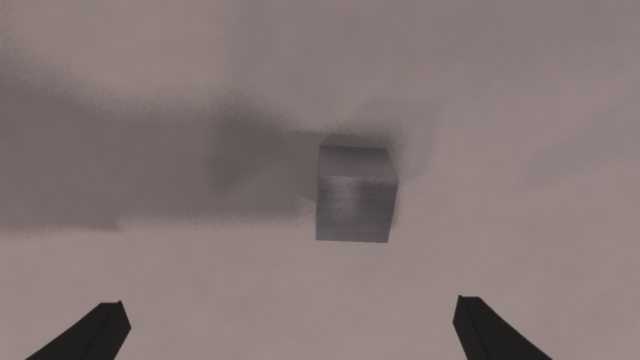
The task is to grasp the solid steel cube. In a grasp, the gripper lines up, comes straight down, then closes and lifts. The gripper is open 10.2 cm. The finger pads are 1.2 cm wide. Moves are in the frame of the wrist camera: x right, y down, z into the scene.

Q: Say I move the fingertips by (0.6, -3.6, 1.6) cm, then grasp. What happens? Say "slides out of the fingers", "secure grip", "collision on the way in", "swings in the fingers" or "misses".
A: secure grip
